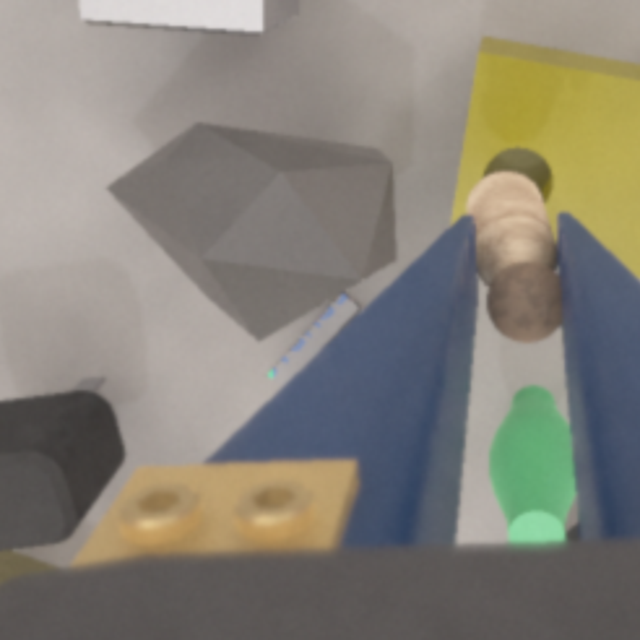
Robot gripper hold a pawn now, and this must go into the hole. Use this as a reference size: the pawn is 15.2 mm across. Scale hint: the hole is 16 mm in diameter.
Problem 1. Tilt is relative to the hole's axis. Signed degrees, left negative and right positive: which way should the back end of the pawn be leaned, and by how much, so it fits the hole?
-6.0°
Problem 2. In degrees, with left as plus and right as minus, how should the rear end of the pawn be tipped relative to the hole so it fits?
+6.0°
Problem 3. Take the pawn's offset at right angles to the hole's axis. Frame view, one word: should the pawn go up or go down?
down
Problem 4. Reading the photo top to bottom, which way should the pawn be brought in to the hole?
Toward the bottom
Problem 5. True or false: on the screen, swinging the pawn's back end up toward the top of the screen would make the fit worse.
False
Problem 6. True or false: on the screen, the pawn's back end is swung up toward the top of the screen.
False
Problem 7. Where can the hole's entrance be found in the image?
[517, 182]
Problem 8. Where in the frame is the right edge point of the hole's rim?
[553, 182]
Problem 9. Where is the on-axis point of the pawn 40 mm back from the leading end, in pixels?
[526, 297]
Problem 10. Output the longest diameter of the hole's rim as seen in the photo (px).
71 px
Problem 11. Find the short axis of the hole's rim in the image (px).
68 px
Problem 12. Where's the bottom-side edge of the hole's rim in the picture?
[518, 216]
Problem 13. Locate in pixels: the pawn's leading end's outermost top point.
[504, 173]
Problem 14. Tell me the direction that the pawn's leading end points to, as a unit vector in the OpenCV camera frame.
[-0.12, -0.44, 0.89]
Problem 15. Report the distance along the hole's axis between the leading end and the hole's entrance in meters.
Can't tell exactly when looking along the axis: roughly 0.015 to 0.040 m. A look from the side would help.
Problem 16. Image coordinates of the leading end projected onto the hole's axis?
[517, 214]
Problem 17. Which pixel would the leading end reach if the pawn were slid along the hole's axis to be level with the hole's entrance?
[506, 174]
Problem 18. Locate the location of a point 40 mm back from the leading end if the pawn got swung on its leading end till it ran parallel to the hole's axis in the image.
[500, 272]
